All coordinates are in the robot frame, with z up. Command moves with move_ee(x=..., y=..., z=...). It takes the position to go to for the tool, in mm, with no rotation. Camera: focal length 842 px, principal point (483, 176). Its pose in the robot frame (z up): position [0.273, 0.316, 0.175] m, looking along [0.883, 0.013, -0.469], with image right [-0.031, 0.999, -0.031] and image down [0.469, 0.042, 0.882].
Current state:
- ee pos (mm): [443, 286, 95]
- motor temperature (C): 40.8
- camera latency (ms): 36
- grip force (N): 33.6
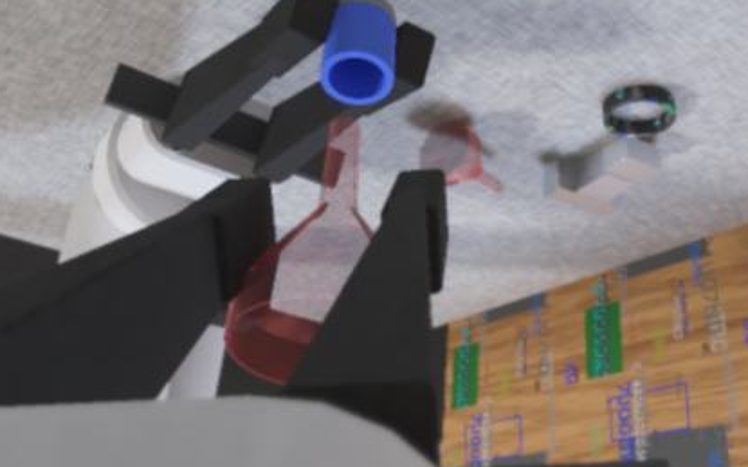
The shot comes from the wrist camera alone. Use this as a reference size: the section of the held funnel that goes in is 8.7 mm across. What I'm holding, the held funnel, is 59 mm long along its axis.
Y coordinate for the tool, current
286

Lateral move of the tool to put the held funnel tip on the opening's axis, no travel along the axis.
move_ee(x=443, y=288, z=95)
